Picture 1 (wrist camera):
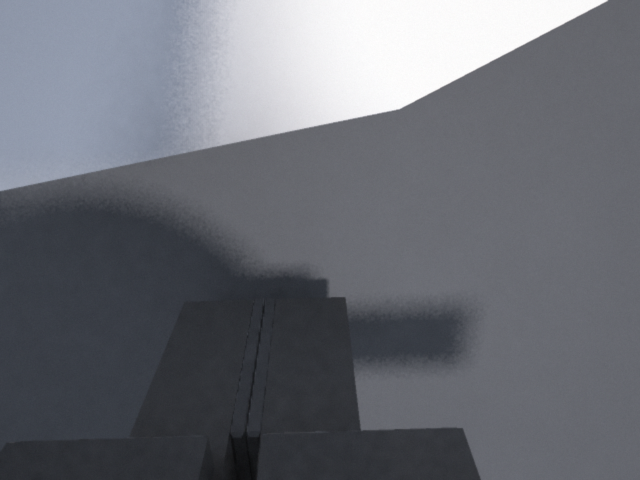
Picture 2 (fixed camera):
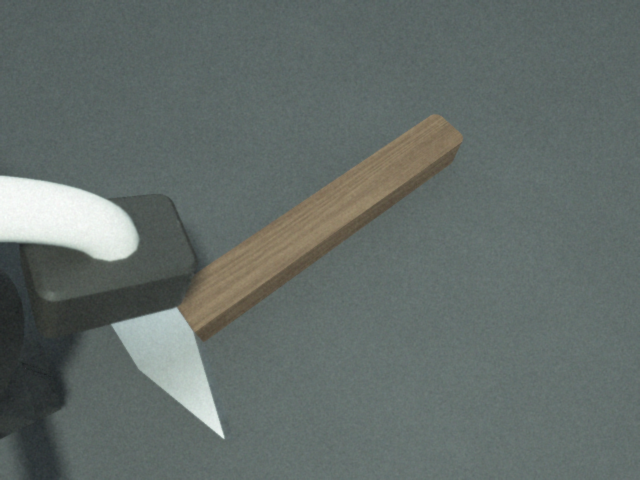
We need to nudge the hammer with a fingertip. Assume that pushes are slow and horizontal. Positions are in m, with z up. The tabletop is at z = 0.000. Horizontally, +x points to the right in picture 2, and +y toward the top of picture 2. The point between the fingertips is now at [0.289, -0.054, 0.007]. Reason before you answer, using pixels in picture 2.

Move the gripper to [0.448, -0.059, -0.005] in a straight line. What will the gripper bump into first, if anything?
Path of the gripper's tip: [32, 387] to [401, 401]
Height above the table: 0.007 m to -0.005 m
After 0.040 m, a finger hits the hammer at [121, 339].
Answer: The hammer
